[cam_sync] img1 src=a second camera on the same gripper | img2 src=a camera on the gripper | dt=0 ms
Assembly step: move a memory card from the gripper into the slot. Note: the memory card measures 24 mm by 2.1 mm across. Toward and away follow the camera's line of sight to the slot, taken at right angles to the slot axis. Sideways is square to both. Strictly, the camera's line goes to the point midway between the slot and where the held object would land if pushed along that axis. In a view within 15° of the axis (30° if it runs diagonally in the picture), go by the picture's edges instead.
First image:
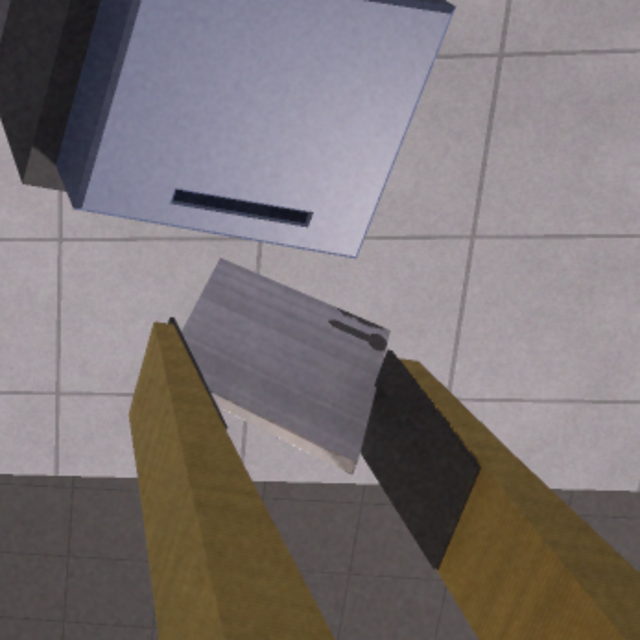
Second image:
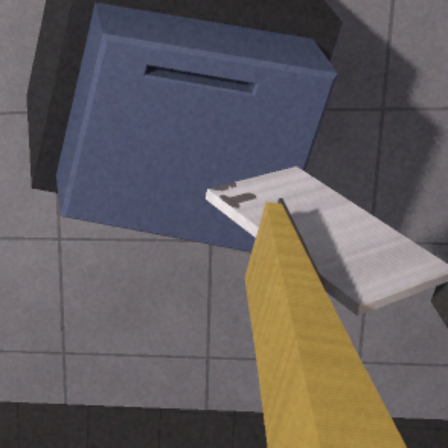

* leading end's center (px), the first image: [300, 297]
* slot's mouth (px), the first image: [241, 207]
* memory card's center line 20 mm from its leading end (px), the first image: [272, 368]
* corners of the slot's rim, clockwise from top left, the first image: [176, 190], [310, 213], [306, 225], [173, 201]
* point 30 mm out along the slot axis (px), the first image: [312, 311]
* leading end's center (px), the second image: [251, 181]
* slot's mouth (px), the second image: [200, 80]
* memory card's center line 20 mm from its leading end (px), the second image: [342, 245]
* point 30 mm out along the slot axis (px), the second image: [235, 159]
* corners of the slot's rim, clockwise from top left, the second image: [148, 66], [256, 85], [253, 94], [145, 75]
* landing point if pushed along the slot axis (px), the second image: [212, 94]
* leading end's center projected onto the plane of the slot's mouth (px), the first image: [226, 190]
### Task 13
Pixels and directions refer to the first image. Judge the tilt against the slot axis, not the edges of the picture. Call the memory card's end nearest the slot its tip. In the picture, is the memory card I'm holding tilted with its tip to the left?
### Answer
No
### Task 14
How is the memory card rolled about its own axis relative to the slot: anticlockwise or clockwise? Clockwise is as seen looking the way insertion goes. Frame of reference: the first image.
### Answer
anticlockwise
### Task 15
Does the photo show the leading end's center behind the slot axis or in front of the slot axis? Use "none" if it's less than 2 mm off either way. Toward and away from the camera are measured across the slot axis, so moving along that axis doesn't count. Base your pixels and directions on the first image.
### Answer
in front
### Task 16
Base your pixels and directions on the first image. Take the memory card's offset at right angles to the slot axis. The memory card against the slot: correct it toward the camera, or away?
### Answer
away
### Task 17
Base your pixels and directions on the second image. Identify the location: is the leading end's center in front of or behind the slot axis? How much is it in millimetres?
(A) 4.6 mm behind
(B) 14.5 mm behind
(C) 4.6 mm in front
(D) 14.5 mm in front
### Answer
A
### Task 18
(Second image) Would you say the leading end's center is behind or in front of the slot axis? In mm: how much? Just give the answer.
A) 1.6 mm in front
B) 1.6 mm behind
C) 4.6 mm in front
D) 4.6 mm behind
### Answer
D
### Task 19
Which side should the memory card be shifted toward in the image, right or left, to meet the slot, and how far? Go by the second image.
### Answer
Left, 1.2 mm
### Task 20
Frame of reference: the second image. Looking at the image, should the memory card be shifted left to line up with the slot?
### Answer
Yes
